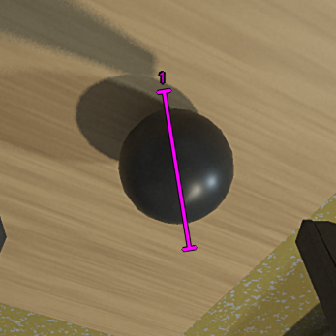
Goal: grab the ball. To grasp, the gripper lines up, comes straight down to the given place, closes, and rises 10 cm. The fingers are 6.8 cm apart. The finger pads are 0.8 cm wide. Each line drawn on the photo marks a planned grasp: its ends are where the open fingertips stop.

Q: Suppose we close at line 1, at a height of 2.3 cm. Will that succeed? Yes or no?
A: Yes
